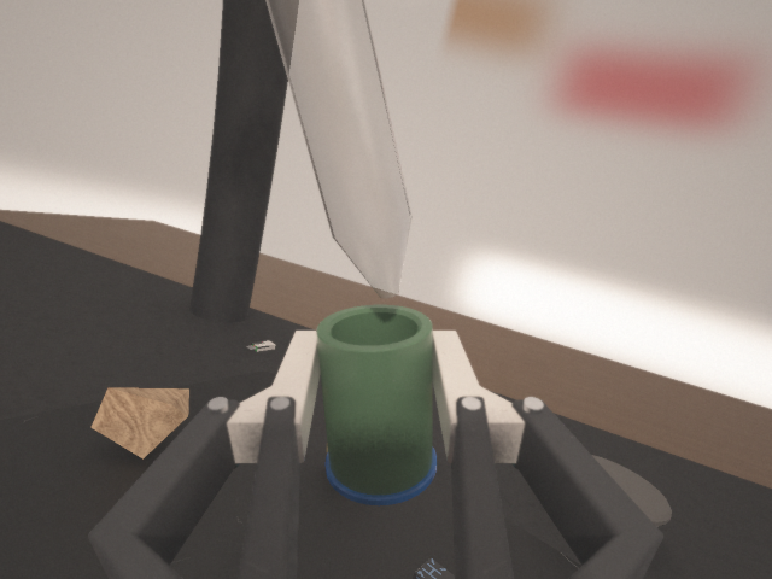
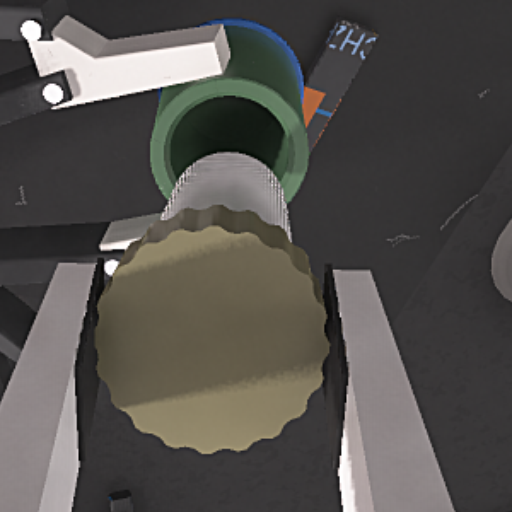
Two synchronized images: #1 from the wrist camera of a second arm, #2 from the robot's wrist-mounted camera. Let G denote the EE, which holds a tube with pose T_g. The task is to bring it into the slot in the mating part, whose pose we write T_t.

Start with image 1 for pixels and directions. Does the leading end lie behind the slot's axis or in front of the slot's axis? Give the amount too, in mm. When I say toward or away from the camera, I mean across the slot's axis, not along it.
1.0 mm in front
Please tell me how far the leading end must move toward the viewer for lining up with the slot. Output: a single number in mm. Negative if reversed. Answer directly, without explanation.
-1.0
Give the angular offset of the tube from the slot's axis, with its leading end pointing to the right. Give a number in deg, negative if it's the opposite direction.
11
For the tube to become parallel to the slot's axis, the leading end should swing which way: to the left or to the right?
Left
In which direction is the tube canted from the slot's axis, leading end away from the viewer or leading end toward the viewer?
Toward
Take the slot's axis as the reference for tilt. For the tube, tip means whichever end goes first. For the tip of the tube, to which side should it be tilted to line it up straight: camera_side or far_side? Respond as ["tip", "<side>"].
["tip", "far_side"]
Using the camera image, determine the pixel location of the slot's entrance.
(374, 324)
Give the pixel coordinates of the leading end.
(389, 294)
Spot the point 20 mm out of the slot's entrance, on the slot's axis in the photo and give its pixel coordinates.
(371, 262)
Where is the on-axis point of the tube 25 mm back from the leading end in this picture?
(368, 213)
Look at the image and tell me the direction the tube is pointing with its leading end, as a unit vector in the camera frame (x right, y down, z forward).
[0.24, 0.92, 0.30]
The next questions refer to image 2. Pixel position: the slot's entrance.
(229, 155)
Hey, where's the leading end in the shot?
(230, 192)
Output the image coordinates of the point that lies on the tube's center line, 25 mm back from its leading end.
(227, 213)
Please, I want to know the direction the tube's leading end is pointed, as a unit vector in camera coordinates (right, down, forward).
[0.04, -0.22, 0.97]
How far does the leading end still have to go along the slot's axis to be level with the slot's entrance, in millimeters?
10.0 mm
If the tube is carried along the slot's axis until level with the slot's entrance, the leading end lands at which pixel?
(230, 176)
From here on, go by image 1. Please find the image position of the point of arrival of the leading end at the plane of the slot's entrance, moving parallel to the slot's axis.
(390, 325)
